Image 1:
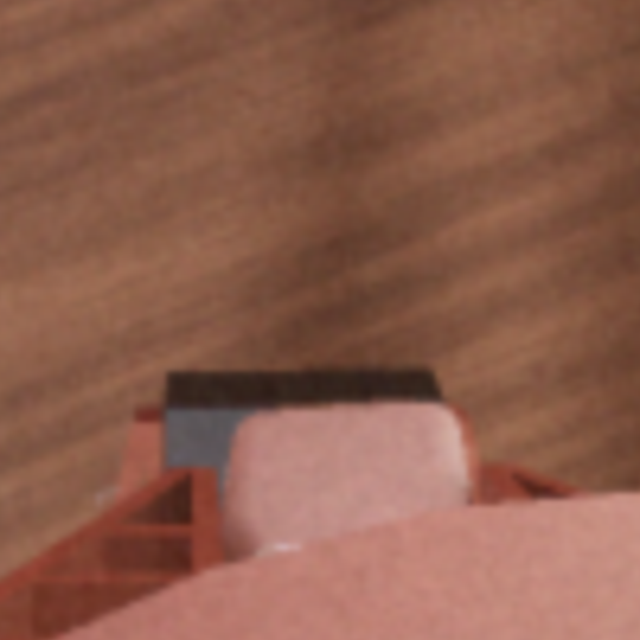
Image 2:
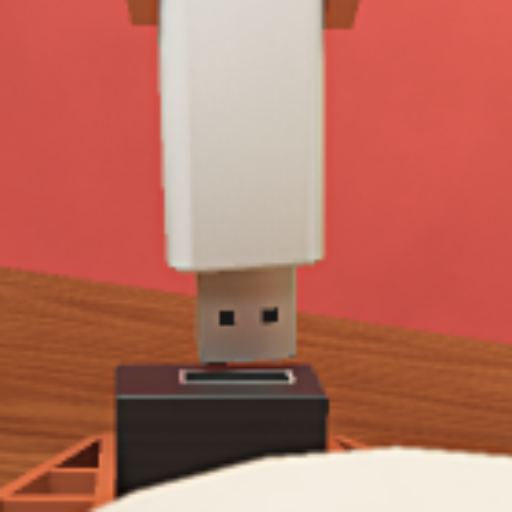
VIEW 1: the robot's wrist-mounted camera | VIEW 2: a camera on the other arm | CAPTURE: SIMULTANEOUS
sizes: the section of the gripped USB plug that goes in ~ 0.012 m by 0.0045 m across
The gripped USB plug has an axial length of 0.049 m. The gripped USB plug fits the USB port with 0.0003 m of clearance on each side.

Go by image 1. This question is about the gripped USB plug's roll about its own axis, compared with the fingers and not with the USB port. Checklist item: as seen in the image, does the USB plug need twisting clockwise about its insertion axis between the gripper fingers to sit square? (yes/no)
Yes
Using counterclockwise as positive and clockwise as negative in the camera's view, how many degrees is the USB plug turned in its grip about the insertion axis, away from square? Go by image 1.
+4.2°
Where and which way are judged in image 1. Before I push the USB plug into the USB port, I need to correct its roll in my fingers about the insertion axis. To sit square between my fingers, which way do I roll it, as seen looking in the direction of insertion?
Clockwise
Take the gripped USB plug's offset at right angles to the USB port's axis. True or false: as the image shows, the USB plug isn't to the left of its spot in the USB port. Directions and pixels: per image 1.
True
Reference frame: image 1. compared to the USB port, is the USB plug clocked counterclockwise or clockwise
counterclockwise
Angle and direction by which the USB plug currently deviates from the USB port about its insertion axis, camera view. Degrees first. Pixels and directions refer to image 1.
4.2° counterclockwise
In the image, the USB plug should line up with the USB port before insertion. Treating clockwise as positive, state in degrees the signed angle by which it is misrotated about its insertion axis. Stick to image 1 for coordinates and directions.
-4.2°
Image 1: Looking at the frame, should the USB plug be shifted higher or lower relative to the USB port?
Lower
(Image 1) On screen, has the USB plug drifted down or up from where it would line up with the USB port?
Up
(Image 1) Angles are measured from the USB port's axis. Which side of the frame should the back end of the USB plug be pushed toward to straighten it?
Right
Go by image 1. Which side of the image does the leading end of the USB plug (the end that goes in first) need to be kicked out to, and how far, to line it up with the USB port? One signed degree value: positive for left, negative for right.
2.8°
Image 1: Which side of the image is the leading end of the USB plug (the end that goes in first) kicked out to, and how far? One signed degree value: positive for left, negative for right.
-2.8°
